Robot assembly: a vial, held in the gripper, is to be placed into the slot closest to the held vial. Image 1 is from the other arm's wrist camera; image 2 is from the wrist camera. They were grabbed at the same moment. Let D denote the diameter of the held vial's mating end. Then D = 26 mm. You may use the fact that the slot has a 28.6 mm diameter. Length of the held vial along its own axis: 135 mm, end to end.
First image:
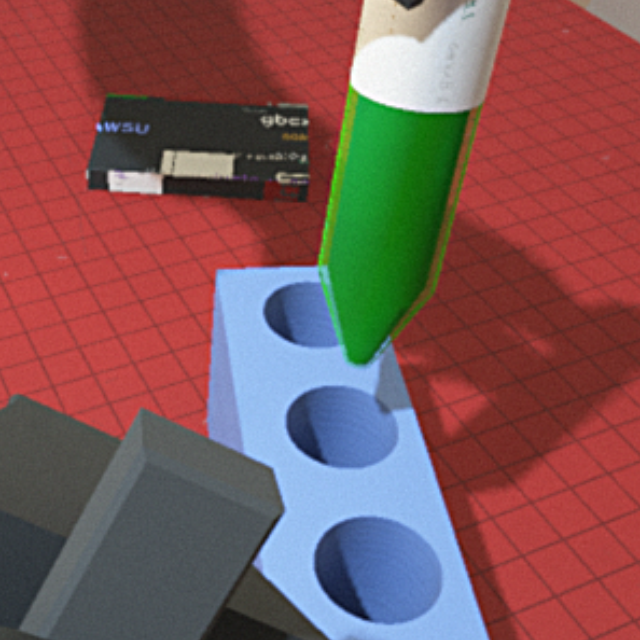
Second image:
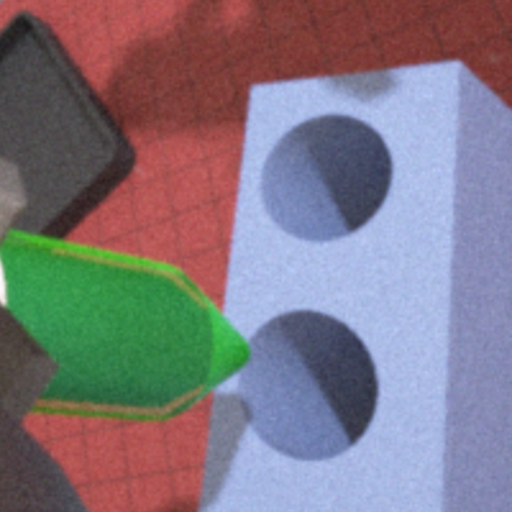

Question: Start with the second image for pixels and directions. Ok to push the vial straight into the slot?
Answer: No. Swing the vial's back end 8° toward the top of the picture, pivoting on its leading end. Then push it straight in.
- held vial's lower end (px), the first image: [358, 361]
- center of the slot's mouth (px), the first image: [341, 425]
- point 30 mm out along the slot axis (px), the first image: [359, 338]
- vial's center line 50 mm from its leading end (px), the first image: [400, 165]
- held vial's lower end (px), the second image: [234, 351]
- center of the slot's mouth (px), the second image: [303, 382]
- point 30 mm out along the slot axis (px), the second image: [216, 348]
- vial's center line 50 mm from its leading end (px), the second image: [32, 322]
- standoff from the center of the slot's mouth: 23.4 mm
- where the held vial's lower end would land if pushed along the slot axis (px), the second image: [301, 378]
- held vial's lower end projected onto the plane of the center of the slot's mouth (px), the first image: [344, 427]
